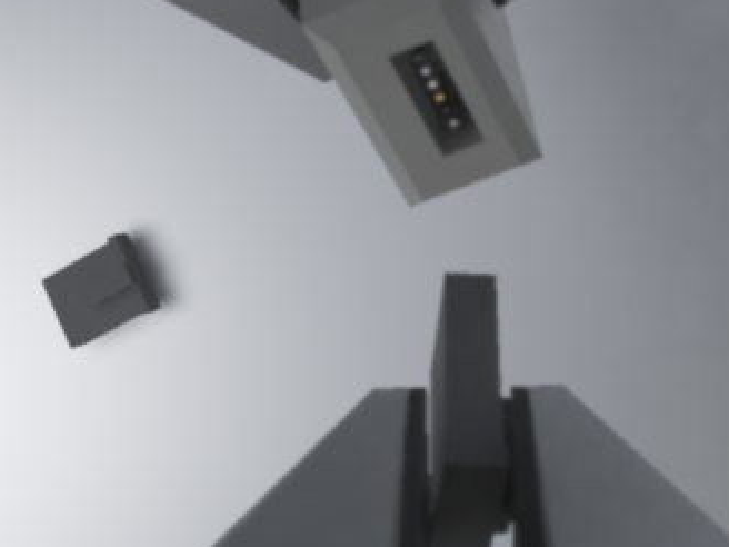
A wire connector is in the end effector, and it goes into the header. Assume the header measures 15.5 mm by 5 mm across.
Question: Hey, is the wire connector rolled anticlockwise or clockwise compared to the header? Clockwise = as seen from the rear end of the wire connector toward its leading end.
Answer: Clockwise
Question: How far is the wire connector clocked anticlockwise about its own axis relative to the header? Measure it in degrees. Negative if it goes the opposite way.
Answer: -26
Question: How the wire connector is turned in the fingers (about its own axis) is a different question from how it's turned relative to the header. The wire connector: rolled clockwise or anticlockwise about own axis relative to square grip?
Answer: Clockwise
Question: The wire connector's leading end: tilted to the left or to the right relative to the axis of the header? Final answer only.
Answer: Right
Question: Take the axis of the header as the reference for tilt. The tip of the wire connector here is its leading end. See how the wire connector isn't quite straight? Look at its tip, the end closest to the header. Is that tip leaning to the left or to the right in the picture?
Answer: Right
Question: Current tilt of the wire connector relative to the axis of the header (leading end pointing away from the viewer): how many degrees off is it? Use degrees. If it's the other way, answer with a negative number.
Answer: -4
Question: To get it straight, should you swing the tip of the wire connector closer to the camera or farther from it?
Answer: farther
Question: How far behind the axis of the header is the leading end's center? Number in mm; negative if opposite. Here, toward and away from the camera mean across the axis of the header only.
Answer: 1
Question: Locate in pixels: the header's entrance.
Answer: (437, 100)
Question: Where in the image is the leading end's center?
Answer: (461, 323)
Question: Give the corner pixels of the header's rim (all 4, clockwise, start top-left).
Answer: (387, 57), (432, 39), (485, 141), (442, 157)
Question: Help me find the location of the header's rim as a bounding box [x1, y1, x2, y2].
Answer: [387, 39, 485, 157]
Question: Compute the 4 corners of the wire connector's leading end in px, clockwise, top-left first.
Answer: (444, 269), (496, 272), (478, 374), (429, 371)
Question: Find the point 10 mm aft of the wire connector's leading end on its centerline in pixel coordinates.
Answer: (463, 421)
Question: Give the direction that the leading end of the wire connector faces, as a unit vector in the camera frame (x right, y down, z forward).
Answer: [0.00, -0.68, 0.73]
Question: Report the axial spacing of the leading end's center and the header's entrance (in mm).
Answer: 30
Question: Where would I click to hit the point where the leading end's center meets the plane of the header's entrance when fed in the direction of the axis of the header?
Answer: (424, 106)
